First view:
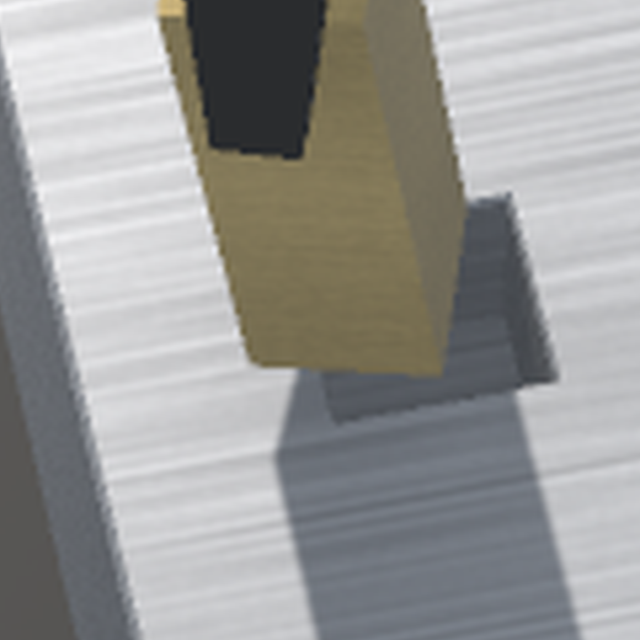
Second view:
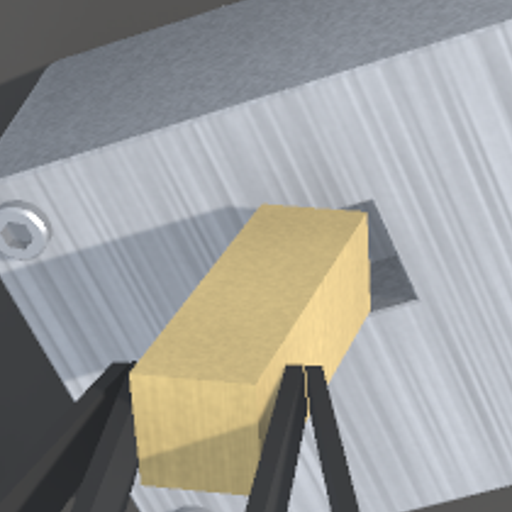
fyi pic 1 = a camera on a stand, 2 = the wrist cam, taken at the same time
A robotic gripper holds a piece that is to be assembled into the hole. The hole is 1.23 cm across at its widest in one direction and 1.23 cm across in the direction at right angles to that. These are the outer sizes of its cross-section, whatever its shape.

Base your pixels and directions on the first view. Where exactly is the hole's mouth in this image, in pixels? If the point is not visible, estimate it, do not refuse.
[422, 307]

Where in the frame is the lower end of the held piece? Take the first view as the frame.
[358, 284]

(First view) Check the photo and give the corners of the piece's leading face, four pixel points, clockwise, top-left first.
[275, 193], [467, 203], [442, 376], [249, 366]

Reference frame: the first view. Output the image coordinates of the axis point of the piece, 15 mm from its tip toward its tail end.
[326, 148]

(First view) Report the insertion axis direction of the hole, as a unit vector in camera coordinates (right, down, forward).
[0.04, 0.43, 0.90]

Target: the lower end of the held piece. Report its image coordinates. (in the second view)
[316, 257]

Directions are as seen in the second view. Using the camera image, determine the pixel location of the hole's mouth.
[339, 267]

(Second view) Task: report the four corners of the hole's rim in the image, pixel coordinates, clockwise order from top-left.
[261, 234], [370, 201], [416, 300], [309, 330]

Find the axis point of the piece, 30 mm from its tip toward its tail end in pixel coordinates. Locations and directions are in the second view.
[224, 394]

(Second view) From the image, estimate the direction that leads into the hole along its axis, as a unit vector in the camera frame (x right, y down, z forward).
[0.04, -0.57, 0.82]

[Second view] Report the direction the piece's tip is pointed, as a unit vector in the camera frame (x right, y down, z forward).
[0.14, -0.47, 0.87]

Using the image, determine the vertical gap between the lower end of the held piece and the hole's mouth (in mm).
3.8 mm

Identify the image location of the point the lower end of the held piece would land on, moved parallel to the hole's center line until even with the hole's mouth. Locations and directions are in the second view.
[322, 238]

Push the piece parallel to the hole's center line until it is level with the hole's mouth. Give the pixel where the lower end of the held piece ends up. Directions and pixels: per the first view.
[358, 323]

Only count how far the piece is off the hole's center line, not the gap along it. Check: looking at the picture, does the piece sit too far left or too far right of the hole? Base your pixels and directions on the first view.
Too far left

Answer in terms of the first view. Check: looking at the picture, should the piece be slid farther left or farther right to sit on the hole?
Farther right

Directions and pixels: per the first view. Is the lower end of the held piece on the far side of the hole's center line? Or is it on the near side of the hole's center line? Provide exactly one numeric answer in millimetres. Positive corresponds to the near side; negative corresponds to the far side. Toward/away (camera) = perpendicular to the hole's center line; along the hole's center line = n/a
1.1

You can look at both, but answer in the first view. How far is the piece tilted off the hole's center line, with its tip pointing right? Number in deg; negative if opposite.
7

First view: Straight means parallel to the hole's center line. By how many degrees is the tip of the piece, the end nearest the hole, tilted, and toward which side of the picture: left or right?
7° to the right

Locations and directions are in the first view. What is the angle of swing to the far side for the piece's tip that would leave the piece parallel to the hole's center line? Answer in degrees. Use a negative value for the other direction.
-5

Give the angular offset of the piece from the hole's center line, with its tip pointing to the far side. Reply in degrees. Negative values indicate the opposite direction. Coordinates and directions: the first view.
5

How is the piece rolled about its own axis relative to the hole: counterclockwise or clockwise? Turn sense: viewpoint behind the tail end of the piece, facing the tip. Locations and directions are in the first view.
clockwise

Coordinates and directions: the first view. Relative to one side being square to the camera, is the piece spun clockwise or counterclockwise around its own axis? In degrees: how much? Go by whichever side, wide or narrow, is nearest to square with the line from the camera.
clockwise, 19°
